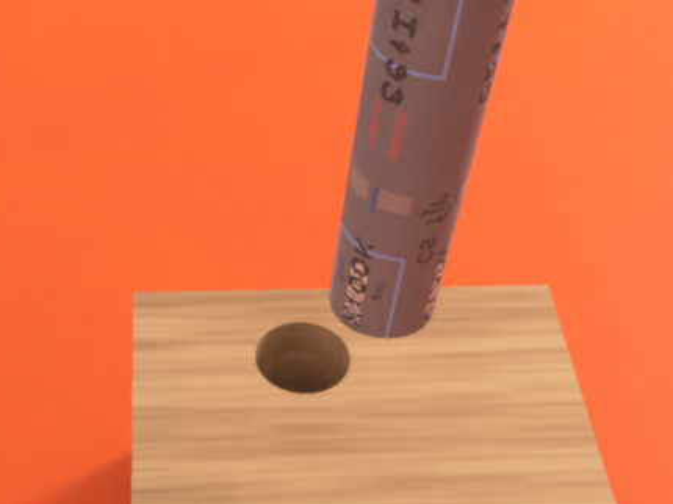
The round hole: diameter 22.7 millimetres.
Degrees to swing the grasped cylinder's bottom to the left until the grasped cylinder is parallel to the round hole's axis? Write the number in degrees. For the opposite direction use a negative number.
-1
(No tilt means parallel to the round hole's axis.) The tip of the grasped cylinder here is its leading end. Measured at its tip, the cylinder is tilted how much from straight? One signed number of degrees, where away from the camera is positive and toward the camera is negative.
-2°
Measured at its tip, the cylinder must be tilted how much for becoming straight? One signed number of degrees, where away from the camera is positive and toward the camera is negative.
+2°
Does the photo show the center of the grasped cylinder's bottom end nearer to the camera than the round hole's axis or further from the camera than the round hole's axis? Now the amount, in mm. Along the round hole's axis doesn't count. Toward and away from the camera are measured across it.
9 mm nearer
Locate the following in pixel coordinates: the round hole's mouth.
[302, 357]
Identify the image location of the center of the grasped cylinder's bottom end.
[379, 308]
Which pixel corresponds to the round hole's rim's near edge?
[296, 393]
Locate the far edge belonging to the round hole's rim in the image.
[308, 323]
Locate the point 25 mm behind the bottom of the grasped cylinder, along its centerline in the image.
[399, 212]
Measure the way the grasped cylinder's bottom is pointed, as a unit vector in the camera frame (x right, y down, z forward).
[-0.05, 0.62, 0.79]
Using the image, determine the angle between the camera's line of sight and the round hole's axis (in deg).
42
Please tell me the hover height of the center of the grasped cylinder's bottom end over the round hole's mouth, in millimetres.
29
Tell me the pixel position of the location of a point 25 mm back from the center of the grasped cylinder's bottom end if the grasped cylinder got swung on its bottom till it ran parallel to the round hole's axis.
[397, 215]
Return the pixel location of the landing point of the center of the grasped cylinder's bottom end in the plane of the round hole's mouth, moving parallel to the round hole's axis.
[363, 395]
